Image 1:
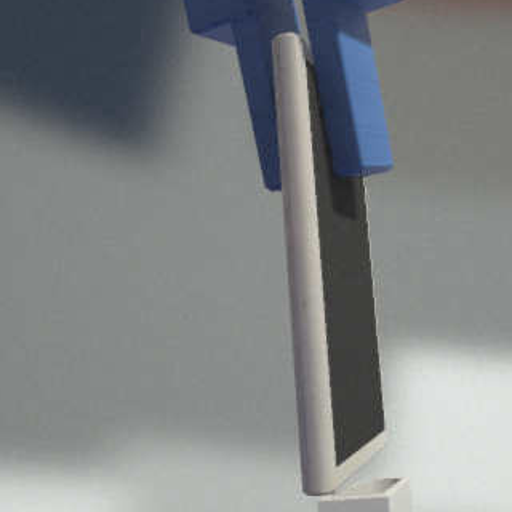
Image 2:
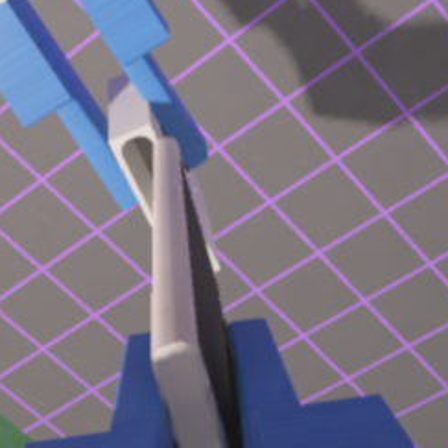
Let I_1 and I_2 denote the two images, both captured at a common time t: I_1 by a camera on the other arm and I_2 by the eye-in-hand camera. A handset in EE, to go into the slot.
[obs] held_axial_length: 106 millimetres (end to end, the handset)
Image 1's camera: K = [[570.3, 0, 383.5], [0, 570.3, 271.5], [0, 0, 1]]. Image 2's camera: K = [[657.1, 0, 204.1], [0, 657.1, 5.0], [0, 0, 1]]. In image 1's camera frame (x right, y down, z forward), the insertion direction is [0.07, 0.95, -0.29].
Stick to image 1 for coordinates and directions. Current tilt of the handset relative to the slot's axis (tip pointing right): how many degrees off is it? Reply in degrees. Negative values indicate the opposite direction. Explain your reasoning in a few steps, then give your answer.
Tip at x=351, y=465
50 mm back along its center line: x=337, y=277
If it were straight, that would be at x=343, y=283
The difference has a component of 5.2 px left
At about 3.58 px/mm, that's 5.2 / 3.58 = 1.5 mm
Its rear end leans asin(1.5 / 50) = 2° that way, so its tip points right
=> +2
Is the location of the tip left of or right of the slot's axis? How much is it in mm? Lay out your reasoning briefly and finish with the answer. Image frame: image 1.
Tip at x=351, y=465, slot at x=372, y=485
Gap along the axis ≈ 5.1 mm
Pushed straight in, it lands at x=352, y=486
Its miss has a component of 20.0 px left
Scale that way ≈ 3.88 px/mm
Offset = 20.0 / 3.88 = 5.2 mm
=> Left, 5.2 mm
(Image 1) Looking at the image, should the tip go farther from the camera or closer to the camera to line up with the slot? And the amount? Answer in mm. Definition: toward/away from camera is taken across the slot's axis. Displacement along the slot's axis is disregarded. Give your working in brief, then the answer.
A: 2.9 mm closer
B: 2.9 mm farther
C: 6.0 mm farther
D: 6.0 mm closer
Image 1: tip at x=351, y=465, slot at x=372, y=485
Image 2: tip at x=186, y=215, slot at x=167, y=209
Let g be the gap along the axis, d the offset away from image 1's camera, and s the offset to the right in image 1
s ≈ -5.2 mm
In image 1 it looks 5.2 mm out along the axis: 1.0 g + 0.06 d = 5.2
In image 2 it looks 3.2 mm out along the axis: 0.56 g + 0.75 d + 0.34 s = 3.2
Solving: g = 5.0 mm, d = 2.9 mm
=> A
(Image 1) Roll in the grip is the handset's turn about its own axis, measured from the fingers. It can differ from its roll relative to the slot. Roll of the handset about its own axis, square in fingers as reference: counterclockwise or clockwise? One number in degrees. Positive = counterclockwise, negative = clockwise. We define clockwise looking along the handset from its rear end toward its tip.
+10
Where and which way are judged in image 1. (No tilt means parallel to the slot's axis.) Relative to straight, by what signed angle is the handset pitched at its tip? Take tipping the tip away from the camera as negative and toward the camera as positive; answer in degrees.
-10°
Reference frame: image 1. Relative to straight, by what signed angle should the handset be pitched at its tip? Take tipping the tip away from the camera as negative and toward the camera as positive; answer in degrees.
+10°
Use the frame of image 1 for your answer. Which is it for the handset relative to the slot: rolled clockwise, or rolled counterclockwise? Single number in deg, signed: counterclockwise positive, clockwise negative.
-8
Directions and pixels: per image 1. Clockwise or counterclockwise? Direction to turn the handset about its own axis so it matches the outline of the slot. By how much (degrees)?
Counterclockwise, 8 deg
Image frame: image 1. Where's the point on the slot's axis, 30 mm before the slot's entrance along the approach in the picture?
x=366, y=368
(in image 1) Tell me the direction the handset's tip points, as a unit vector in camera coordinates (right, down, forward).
[0.09, 0.99, -0.11]
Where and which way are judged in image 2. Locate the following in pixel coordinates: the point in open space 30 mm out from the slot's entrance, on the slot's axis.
x=176, y=268
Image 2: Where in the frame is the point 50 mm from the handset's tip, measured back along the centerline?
x=195, y=302
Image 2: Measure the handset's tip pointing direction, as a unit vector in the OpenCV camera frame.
[-0.07, -0.12, 0.99]
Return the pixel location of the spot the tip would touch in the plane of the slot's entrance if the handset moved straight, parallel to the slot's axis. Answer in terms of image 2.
x=184, y=206
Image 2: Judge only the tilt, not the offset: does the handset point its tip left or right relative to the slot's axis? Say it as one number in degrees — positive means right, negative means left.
+2
